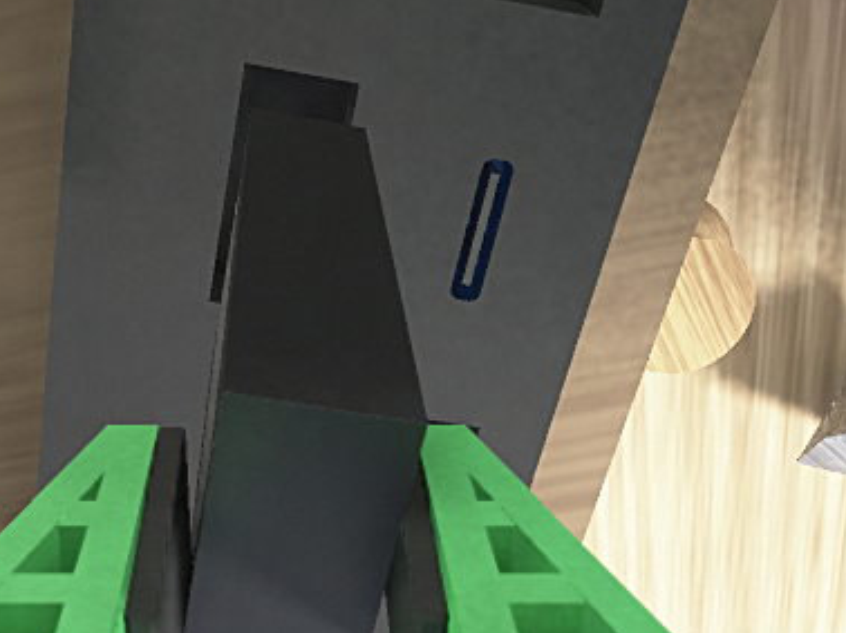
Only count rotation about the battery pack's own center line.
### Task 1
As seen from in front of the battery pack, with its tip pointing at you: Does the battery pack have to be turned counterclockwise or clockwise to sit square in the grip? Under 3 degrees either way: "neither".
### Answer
clockwise
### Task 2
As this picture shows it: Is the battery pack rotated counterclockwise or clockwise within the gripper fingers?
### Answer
clockwise
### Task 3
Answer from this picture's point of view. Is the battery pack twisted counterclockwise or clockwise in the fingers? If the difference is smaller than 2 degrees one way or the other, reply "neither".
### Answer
clockwise
